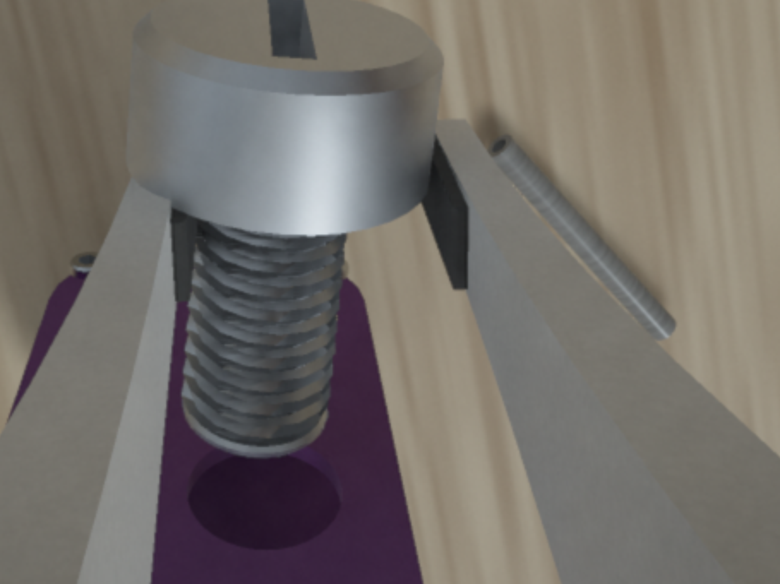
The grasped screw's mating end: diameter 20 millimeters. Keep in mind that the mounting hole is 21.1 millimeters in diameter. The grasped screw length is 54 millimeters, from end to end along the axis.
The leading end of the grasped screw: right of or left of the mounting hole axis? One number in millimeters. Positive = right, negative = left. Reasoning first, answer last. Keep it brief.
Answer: Leading end at (254, 410), mounting hole at (264, 489)
Gap along the axis ≈ 12.1 mm
Pushed straight in, it lands at (252, 488)
Its miss has a component of 11.7 px left
Scale that way ≈ 7.37 px/mm
Offset = 11.7 / 7.37 = 1.6 mm
So: -1.6
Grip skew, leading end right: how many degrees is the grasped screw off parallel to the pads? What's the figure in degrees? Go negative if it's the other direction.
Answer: -7
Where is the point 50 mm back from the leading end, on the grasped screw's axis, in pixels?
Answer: (287, 52)
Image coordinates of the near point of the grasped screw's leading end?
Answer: (253, 457)
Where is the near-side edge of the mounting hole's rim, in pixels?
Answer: (263, 550)
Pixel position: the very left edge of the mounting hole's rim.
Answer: (187, 486)
